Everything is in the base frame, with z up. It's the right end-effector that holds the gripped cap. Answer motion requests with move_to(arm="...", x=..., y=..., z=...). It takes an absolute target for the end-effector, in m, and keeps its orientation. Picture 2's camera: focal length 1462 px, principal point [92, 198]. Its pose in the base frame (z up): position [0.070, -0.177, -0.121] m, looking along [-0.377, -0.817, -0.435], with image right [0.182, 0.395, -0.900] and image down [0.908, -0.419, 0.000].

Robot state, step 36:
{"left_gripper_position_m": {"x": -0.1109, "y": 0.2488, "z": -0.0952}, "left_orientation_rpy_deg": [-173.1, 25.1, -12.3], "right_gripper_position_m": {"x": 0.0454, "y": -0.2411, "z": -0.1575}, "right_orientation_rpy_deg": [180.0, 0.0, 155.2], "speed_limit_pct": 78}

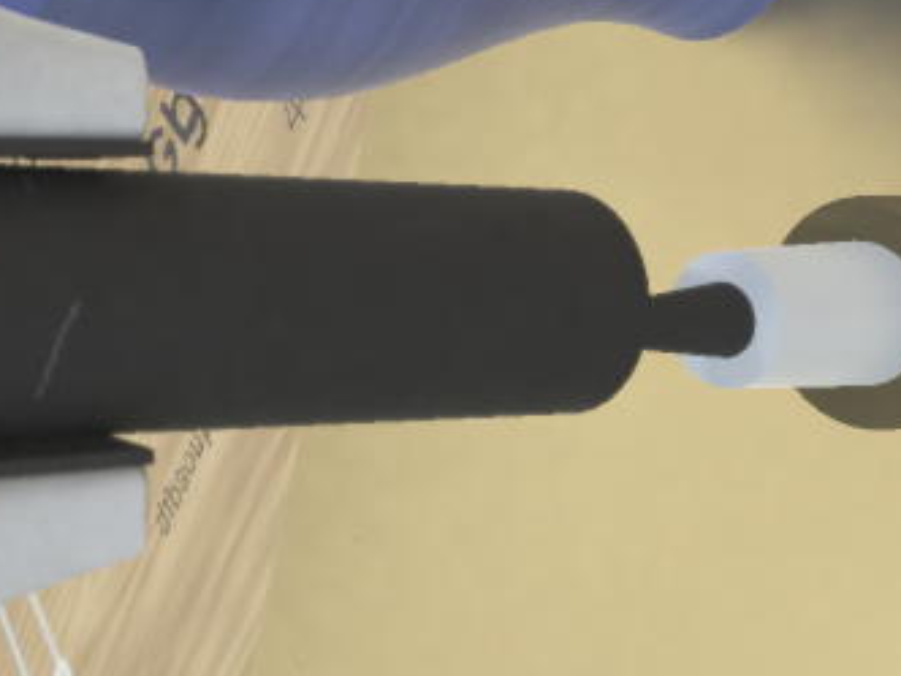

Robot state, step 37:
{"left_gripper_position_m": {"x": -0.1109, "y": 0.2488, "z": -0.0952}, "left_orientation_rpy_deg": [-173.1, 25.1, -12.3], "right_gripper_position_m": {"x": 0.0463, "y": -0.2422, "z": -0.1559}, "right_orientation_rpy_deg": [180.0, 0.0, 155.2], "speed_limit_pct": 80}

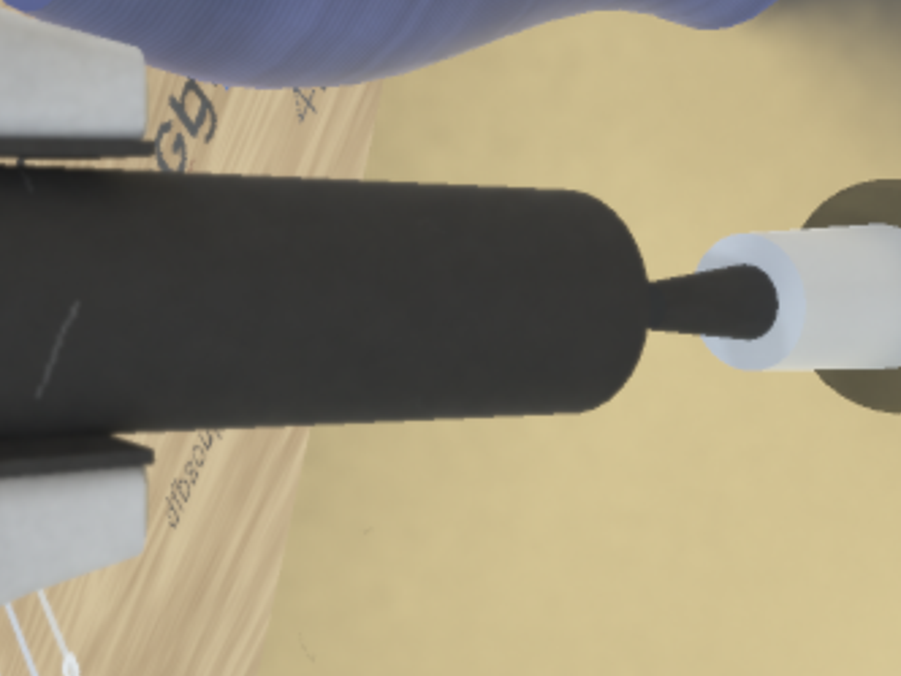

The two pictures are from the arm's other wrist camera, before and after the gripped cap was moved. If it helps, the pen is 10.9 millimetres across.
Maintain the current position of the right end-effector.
move_to(arm="right", x=0.0463, y=-0.2422, z=-0.1559)
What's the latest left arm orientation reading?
[-173.1, 25.1, -12.3]
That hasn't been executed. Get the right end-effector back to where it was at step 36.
move_to(arm="right", x=0.0454, y=-0.2411, z=-0.1575)
